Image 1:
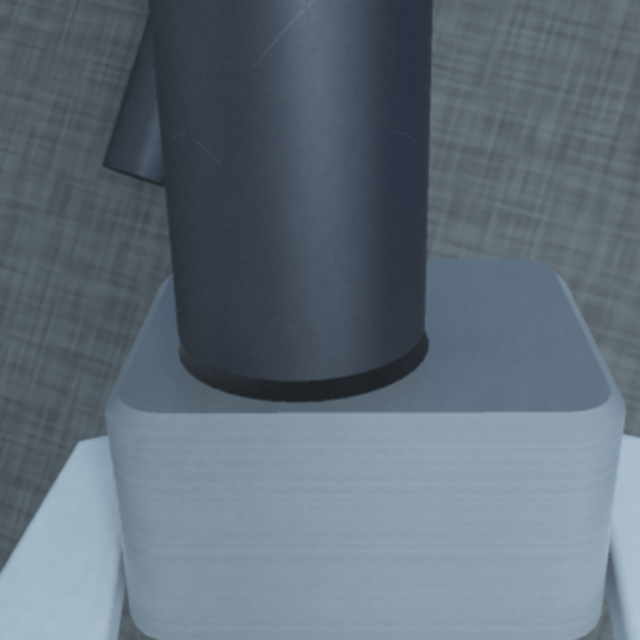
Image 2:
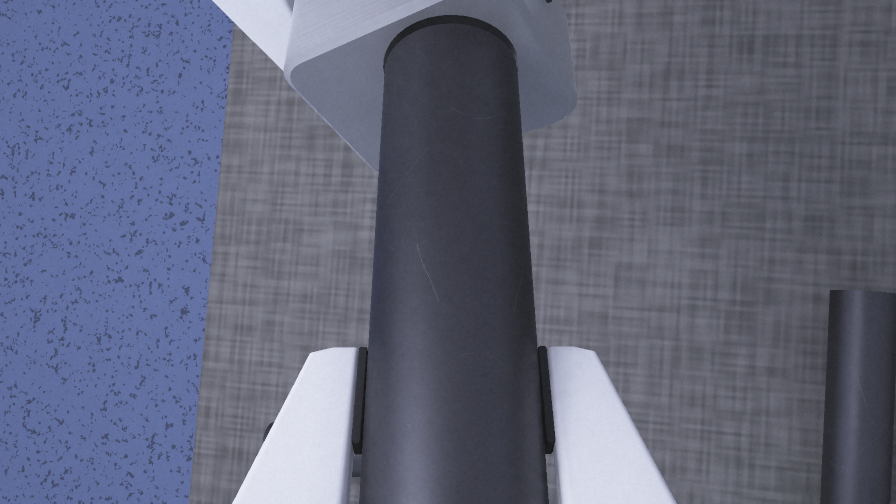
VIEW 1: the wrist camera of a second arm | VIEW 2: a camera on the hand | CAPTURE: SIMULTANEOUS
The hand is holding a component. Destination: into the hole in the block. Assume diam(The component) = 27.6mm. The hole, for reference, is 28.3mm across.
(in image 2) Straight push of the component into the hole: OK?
Yes. It's lined up and straight, so slide it straight in.
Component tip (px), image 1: (302, 323)
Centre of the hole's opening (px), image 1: (303, 341)
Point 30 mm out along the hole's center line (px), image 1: (295, 73)
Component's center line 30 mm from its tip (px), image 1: (293, 49)
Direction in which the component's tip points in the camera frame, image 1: [0.01, 0.91, 0.42]
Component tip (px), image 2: (450, 76)
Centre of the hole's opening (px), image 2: (450, 68)
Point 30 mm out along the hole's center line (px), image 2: (451, 181)
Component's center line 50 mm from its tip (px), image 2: (452, 282)
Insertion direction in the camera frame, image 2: [0.00, -0.84, 0.55]
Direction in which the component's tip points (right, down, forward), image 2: [0.00, -0.84, 0.55]
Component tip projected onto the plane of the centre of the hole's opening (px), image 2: (450, 68)
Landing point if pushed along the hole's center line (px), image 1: (302, 342)
